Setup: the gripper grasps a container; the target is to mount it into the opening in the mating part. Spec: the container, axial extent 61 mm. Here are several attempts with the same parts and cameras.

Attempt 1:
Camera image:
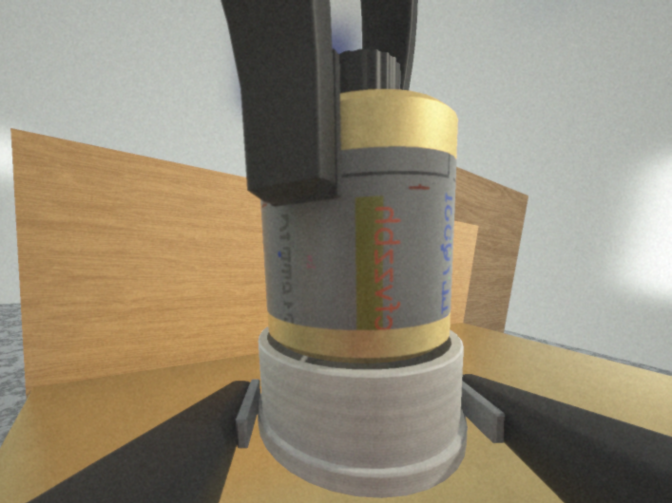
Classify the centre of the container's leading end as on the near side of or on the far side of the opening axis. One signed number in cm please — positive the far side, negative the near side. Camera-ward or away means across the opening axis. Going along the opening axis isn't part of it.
0.0

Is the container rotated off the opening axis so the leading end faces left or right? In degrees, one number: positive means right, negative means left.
0

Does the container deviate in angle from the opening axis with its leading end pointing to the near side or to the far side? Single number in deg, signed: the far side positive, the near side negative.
0

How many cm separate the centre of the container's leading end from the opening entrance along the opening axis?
0.0 cm

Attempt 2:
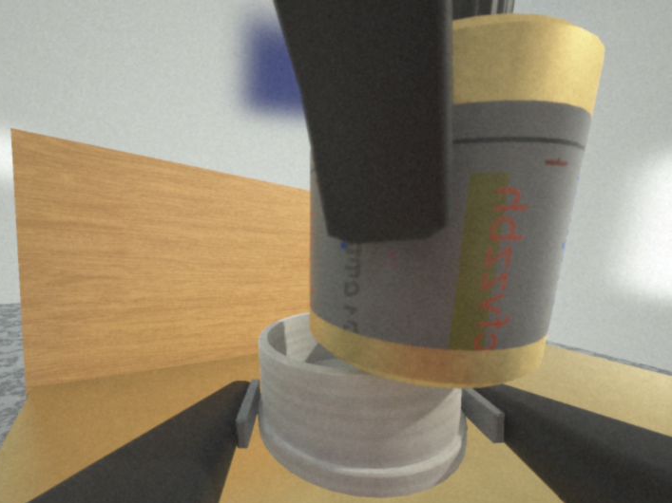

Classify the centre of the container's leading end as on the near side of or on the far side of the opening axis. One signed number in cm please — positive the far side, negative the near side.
-0.8

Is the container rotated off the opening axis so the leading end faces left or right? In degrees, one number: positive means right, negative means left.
-3

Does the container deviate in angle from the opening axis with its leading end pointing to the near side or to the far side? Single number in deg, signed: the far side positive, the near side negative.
3

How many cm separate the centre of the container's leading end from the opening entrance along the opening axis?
0.2 cm

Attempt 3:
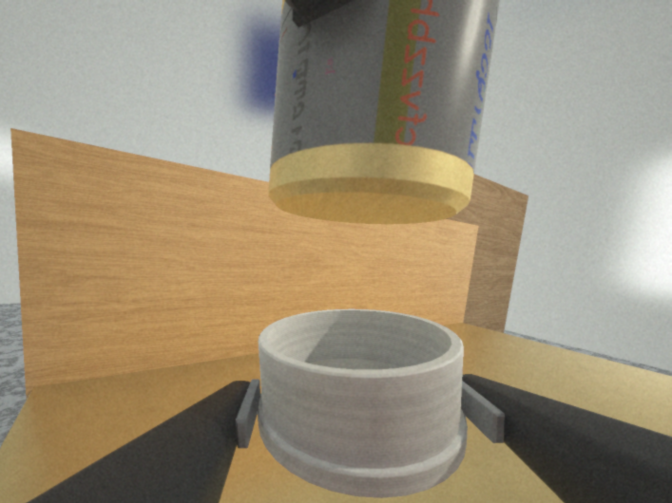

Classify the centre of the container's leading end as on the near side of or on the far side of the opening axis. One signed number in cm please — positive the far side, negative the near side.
-0.2

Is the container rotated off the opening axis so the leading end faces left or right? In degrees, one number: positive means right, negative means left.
-7

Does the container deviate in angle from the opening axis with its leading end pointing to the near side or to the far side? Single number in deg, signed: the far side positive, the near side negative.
-4

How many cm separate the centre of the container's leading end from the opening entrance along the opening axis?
3.1 cm

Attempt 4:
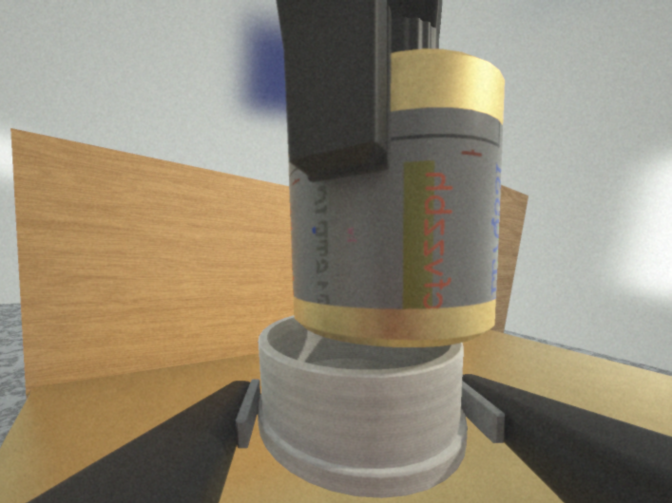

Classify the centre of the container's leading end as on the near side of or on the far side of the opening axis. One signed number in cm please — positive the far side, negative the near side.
-0.2

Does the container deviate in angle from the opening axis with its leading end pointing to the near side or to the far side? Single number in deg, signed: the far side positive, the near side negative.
-3

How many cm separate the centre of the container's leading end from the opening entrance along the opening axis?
0.4 cm

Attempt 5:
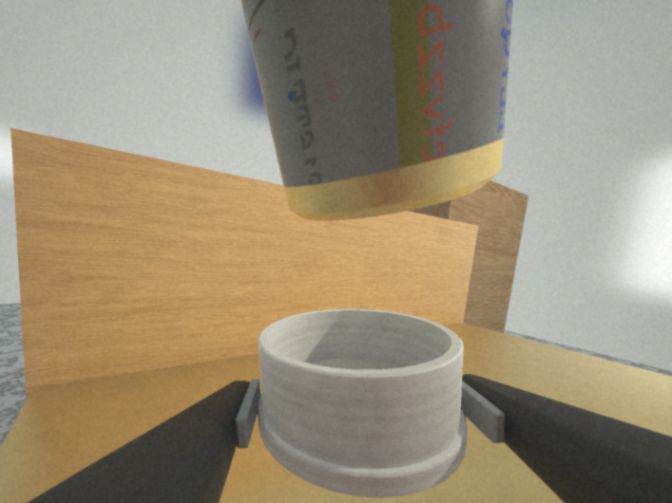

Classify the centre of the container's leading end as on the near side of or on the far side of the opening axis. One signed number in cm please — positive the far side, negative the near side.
-0.1

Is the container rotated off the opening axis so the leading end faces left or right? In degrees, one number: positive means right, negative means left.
6

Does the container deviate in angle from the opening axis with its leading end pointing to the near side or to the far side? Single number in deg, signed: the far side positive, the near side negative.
18

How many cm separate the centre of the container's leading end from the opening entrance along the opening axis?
3.5 cm

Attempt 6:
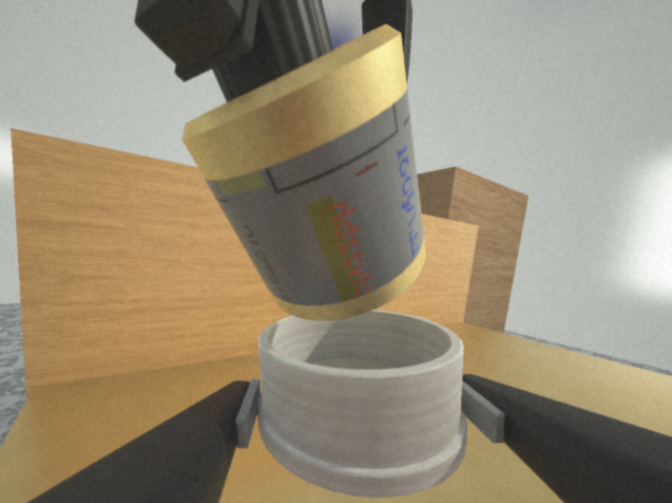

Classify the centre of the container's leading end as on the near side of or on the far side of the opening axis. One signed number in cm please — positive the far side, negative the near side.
1.1

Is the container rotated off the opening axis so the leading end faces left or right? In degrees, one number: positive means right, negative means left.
14

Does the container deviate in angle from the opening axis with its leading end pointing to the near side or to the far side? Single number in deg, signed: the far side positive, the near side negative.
32

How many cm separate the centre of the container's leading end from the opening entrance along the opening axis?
1.6 cm

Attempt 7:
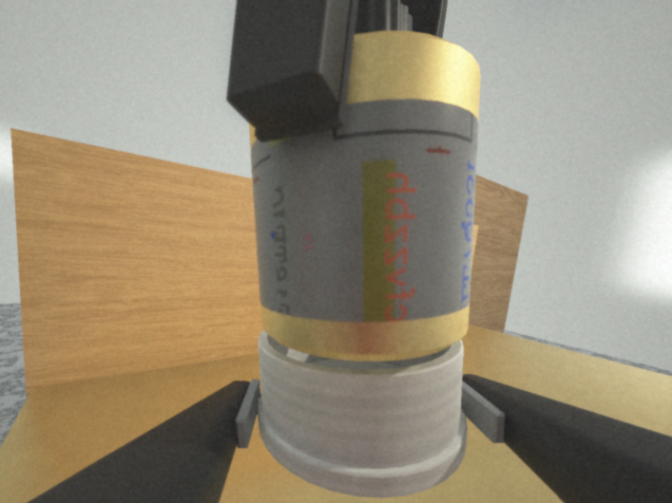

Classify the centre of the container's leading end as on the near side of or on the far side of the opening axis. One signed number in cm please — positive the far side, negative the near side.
-0.8

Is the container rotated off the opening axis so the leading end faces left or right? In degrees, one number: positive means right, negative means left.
0

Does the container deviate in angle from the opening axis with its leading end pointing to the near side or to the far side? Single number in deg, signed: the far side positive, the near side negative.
0

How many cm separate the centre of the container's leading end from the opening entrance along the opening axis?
0.4 cm

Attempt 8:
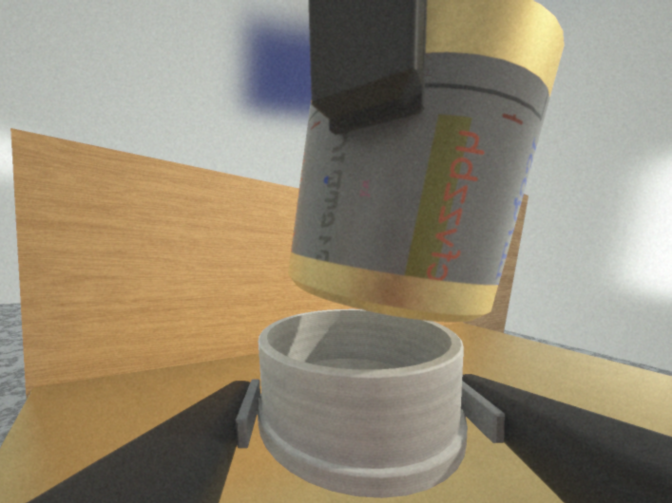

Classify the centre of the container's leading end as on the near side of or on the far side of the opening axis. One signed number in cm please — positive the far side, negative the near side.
-0.4

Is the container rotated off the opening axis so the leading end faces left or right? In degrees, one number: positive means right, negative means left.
-10

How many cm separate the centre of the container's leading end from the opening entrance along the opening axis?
1.1 cm
